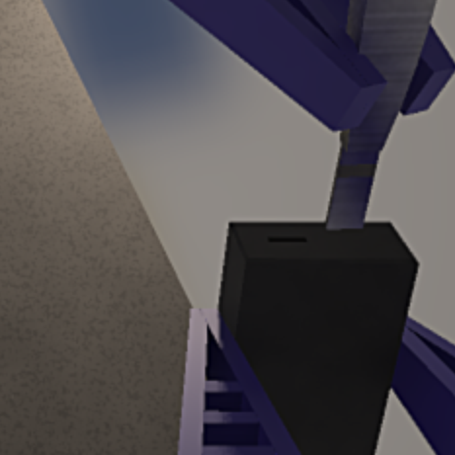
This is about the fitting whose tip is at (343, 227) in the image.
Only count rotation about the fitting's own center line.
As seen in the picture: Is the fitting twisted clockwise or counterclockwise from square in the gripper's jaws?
Clockwise
